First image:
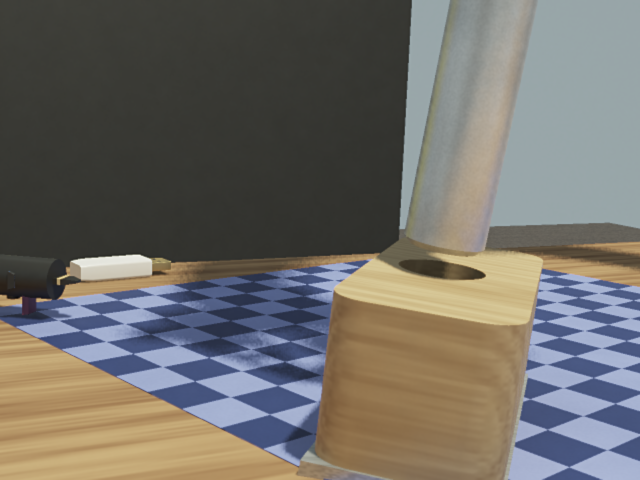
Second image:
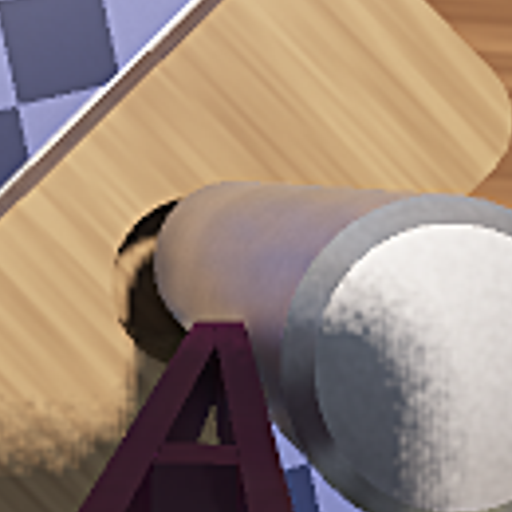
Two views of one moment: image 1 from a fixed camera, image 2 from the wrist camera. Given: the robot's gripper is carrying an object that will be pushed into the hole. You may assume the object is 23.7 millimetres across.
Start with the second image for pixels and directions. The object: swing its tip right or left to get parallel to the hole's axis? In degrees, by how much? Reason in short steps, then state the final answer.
Tip at (232, 260)
50 mm back along its center line: (292, 289)
If it were straight, that would be at (311, 310)
The difference has a component of 18.5 px left
At about 8.63 px/mm, that's 18.5 / 8.63 = 2.1 mm
Its tail end leans asin(2.1 / 50) = 2° that way, so its tip points right
Final answer: 2 degrees left

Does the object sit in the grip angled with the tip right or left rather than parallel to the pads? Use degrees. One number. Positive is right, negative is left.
-3

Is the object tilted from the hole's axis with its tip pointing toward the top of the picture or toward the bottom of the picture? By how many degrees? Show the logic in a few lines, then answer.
Tip at (232, 260)
50 mm back along its center line: (292, 289)
If it were straight, that would be at (311, 310)
The difference has a component of 21.1 px toward the top of the picture
At about 8.89 px/mm, that's 21.1 / 8.89 = 2.4 mm
Its tail end leans asin(2.4 / 50) = 3° that way, so its tip points toward the bottom of the picture
Final answer: 3 degrees down

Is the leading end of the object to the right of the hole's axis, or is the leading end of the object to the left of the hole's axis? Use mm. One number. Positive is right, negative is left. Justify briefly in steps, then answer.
Tip at (232, 260), hole at (196, 283)
Gap along the axis ≈ 7.5 mm
Pushed straight in, it lands at (223, 255)
Its miss has a component of 26.9 px right
Scale that way ≈ 6.43 px/mm
Offset = 26.9 / 6.43 = 4.2 mm
Final answer: 4.2

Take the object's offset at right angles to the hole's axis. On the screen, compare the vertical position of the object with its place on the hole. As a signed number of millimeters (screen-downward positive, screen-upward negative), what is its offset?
-4.2 mm

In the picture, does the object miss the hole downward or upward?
It misses upward in the picture.
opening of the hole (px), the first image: (442, 269)
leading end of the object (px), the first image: (442, 247)
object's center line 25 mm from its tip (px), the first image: (460, 163)
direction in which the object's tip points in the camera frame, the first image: [-0.17, 0.97, 0.19]
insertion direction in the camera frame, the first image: [-0.11, 0.98, 0.17]
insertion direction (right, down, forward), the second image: [-0.12, 0.06, 0.99]
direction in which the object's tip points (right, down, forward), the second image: [-0.07, 0.10, 0.99]
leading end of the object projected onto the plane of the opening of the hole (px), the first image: (439, 272)

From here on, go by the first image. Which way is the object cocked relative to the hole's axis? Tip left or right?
left

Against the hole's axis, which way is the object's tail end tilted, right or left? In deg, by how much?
4 degrees right
